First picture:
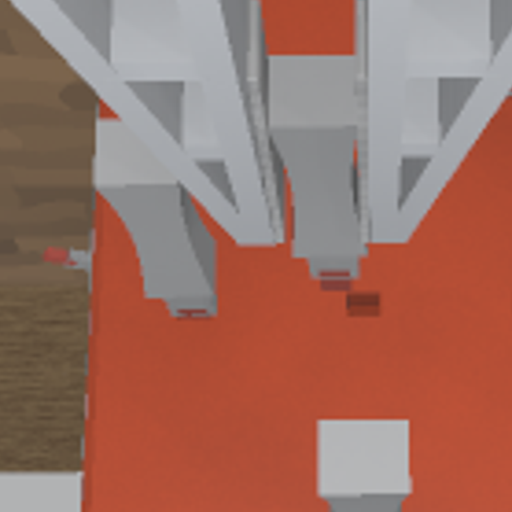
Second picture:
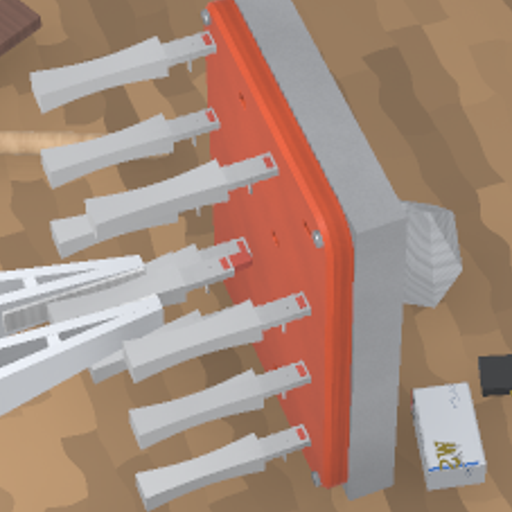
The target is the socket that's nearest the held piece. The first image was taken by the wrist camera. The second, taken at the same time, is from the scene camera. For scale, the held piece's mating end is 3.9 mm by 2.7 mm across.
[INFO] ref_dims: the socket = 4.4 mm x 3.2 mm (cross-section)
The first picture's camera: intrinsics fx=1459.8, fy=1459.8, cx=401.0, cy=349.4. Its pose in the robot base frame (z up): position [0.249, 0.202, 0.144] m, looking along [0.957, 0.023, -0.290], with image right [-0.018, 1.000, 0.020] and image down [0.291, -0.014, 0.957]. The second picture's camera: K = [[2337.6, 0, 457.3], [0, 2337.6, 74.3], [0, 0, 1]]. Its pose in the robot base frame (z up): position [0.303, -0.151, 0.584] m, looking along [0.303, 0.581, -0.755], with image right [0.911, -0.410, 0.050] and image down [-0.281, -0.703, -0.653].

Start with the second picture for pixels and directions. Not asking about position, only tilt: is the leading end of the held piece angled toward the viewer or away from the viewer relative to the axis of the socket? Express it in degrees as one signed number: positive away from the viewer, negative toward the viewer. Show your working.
If it were straight, the held piece would be seen about 79° from end-on
It's seen about 77° from end-on
Its tail end leans 79 - 77 = 2° toward the viewer, so its leading end points away from the viewer
=> +2
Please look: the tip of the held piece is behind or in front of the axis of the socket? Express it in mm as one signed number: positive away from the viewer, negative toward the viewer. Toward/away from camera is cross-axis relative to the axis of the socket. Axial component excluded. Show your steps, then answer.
The second picture: leading end at (250, 258), socket at (275, 238)
The first picture: leading end at (336, 282), socket at (363, 303)
Let g be the gap along the axis, d the offset away from the second picture's camera, and s the offset downward in the second picture
s ≈ 2.8 mm
In the second picture it looks 7.9 mm out along the axis: 0.98 g + 0.21 d = 7.9
In the first picture it looks 2.8 mm out along the axis: 0.32 g + 0.77 d + 0.55 s = 2.8
Solving: g = 8.5 mm, d = -1.9 mm
=> -1.9
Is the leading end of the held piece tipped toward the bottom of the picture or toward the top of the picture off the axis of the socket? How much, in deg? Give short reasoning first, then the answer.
Leading end at (250, 258)
50 mm back along its center line: (70, 318)
If it were straight, that would be at (69, 316)
The difference has a component of 1.8 px toward the bottom of the picture
At about 3.87 px/mm, that's 1.8 / 3.87 = 0.5 mm
Its tail end leans asin(0.5 / 50) = 1° that way, so its leading end points toward the top of the picture
=> 1 degree up
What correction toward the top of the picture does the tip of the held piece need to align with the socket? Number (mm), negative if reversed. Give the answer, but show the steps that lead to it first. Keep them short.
Leading end at (250, 258), socket at (275, 238)
Gap along the axis ≈ 8.5 mm
Pushed straight in, it lands at (280, 248)
Its miss has a component of 10.5 px toward the bottom of the picture
Scale that way ≈ 3.75 px/mm
Offset = 10.5 / 3.75 = 2.8 mm
=> +2.8
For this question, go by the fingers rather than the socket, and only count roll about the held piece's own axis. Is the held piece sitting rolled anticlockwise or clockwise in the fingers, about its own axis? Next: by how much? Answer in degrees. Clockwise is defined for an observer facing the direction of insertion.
Can't tell exactly from this view: probably between 15 degrees clockwise and 17 degrees anticlockwise. I'd look again from closer, or from another side.
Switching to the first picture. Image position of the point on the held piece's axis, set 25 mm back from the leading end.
(327, 209)
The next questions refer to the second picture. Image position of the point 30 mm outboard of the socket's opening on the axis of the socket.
(169, 273)
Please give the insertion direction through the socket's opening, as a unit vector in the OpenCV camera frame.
[0.91, -0.28, 0.30]
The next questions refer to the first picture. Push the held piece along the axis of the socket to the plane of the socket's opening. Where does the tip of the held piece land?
(338, 303)
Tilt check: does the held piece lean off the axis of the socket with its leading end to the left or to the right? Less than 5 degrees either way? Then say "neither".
neither
